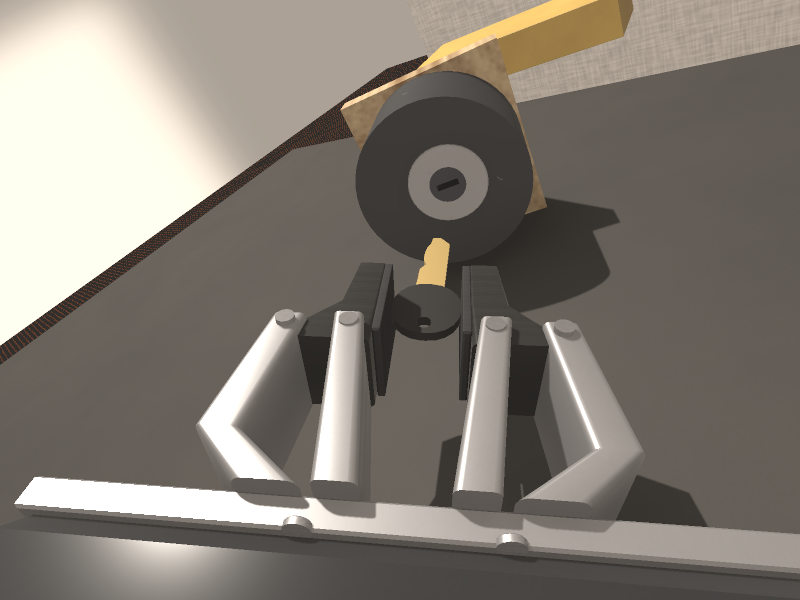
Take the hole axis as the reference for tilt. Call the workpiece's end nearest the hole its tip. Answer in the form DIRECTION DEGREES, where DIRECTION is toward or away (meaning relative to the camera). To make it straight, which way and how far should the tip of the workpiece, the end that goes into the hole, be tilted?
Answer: away 6
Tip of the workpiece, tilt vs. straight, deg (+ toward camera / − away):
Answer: 6°
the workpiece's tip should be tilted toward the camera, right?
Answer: no
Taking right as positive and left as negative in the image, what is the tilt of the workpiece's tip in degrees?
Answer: 3°
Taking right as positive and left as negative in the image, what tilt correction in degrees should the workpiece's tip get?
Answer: -3°
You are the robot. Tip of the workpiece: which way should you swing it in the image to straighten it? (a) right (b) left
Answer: b
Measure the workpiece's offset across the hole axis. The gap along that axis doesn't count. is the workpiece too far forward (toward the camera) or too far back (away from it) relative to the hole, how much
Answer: too far back, 2 mm
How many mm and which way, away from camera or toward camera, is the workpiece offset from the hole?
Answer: 2 mm away from the camera.
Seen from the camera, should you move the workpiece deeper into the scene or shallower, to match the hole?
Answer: Shallower
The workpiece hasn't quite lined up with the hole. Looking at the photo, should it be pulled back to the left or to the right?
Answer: It should be pulled back to the right.
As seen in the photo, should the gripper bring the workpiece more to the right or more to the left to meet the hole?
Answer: It should bring it more to the right.
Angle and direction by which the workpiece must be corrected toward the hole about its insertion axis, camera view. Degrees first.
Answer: 23° counterclockwise
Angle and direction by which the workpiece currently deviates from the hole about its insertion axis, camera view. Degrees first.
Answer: 23° clockwise
